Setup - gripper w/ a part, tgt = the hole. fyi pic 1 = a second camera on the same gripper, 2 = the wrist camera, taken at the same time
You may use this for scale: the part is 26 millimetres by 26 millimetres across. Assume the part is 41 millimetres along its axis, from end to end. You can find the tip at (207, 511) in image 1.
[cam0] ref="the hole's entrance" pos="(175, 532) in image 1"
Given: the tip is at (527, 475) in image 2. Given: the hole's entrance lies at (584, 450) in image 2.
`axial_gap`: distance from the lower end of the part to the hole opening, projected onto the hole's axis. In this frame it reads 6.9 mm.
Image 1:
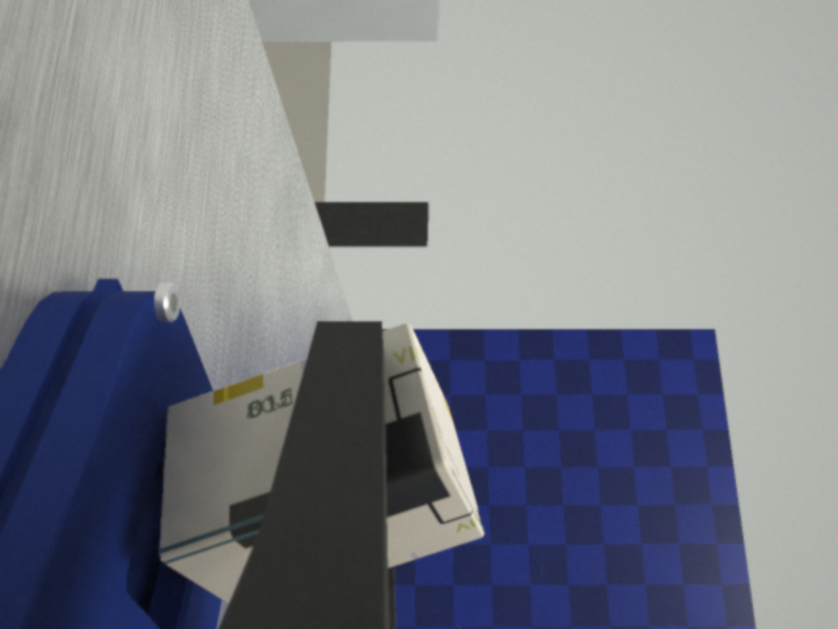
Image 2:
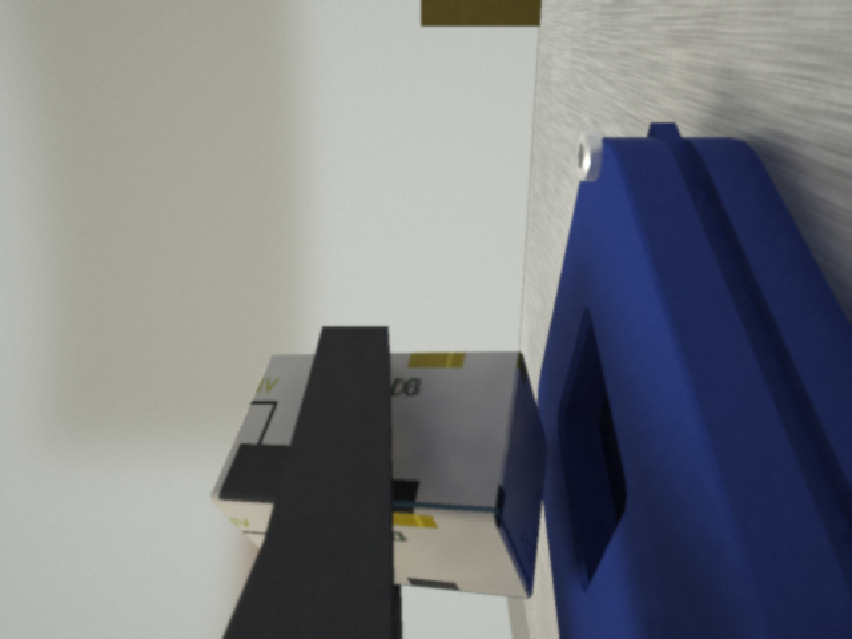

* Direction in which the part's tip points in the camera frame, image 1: [-0.94, 0.33, 0.07]
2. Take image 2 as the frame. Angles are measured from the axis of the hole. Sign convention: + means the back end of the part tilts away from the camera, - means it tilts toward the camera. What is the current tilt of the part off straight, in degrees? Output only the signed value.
+19.6
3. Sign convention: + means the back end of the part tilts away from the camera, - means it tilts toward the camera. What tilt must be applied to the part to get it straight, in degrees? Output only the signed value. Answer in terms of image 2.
-19.6
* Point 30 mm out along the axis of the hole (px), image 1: (355, 531)
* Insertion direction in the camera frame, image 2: [1.00, 0.00, 0.00]
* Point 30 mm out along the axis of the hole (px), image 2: (360, 450)
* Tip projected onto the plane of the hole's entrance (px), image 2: (575, 476)
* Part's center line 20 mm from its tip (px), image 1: (323, 471)
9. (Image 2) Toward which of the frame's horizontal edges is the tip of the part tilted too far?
Toward the bottom edge
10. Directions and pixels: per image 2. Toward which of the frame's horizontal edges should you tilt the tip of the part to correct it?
Toward the top edge
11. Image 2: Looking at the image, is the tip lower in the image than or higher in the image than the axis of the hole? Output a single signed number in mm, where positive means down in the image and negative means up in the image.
3
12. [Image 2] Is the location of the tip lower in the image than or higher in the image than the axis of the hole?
Lower
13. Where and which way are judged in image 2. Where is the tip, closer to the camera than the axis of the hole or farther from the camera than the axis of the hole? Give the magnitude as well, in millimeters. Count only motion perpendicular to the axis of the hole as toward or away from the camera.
6 mm farther
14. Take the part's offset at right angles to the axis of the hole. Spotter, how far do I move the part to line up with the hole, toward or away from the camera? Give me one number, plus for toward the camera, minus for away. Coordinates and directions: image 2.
+6 mm
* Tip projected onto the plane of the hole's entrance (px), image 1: (163, 511)
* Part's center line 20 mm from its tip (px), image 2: (396, 469)
